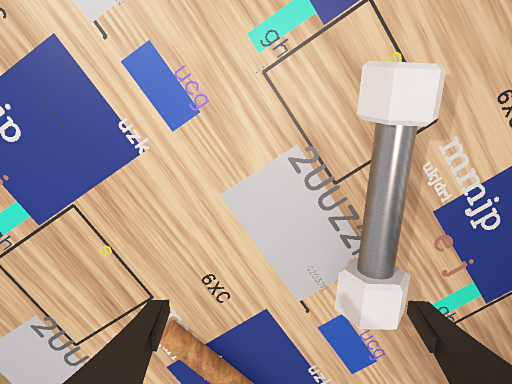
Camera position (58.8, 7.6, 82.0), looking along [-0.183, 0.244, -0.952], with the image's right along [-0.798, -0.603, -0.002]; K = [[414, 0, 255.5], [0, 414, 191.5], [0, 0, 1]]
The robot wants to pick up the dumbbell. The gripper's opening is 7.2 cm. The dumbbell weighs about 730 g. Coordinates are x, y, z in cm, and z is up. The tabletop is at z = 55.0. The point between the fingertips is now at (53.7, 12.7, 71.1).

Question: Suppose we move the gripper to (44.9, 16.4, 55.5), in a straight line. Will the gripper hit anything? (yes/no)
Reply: yes

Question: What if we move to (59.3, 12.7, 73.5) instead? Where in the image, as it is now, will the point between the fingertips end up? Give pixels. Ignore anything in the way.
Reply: (101, 235)
